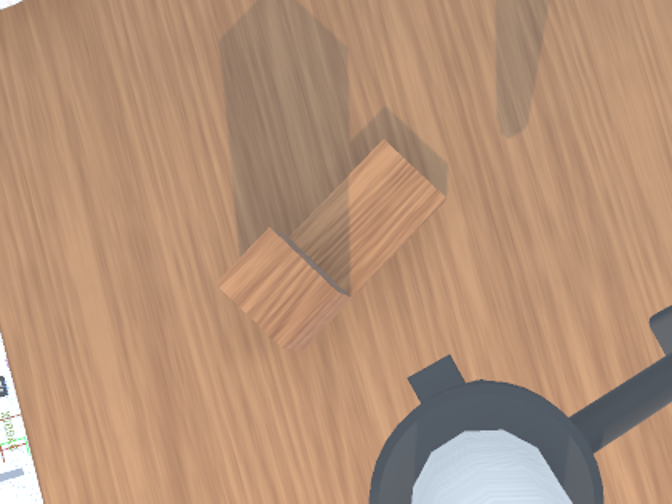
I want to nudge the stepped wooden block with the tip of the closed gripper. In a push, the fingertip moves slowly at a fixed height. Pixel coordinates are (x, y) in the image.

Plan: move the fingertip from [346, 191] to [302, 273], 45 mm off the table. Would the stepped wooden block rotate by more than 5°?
No
